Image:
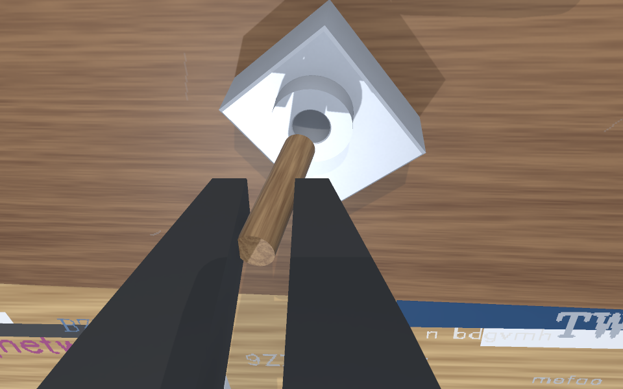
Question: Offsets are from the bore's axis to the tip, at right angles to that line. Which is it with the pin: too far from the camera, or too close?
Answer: Too far from the camera, 4.6 mm.
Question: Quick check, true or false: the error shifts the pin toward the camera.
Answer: False
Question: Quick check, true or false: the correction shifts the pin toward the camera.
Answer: True
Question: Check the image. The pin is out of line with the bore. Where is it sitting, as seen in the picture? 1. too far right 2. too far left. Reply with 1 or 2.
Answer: 2
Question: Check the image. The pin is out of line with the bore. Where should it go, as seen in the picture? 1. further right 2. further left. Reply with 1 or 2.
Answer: 1
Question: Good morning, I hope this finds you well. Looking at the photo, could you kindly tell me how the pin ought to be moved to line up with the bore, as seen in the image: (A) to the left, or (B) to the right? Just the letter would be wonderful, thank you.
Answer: B
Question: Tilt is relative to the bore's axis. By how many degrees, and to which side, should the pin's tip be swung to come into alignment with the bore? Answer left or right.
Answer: 7.3 degrees, left
